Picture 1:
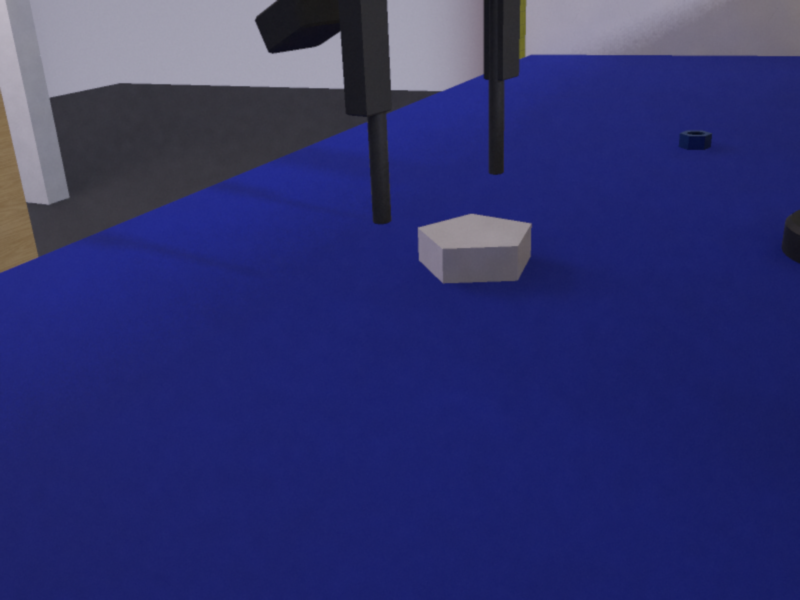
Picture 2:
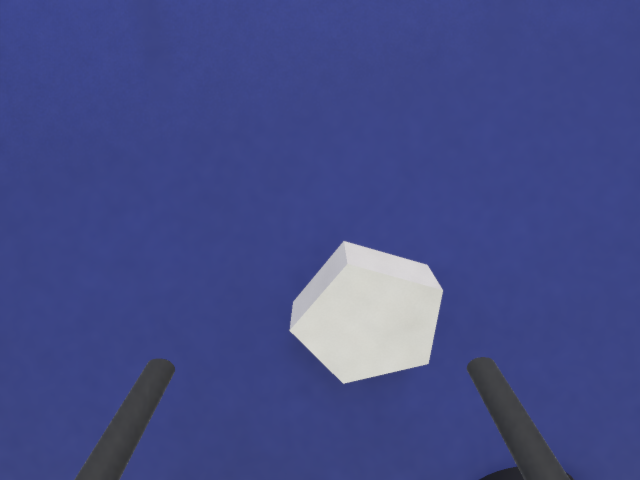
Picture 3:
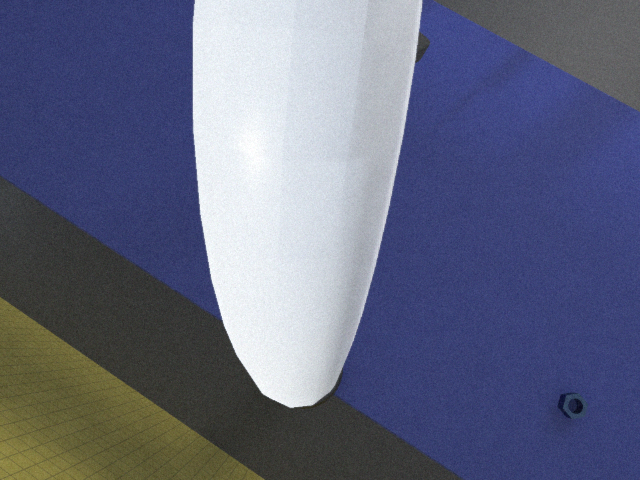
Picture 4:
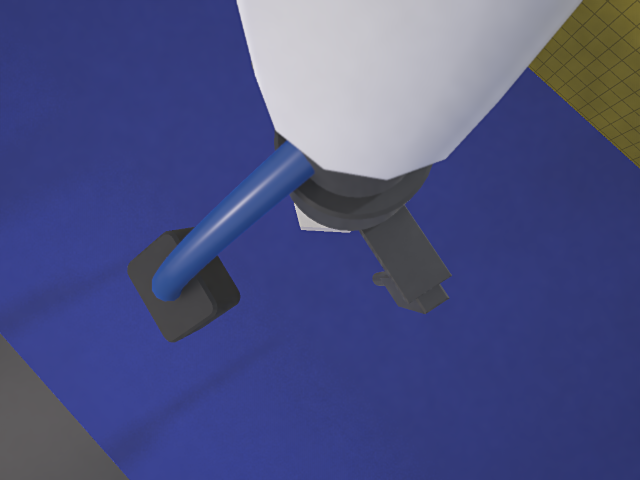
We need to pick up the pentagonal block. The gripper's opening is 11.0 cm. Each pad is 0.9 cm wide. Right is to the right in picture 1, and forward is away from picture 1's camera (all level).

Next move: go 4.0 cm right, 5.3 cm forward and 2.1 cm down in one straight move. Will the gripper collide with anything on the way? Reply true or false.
false
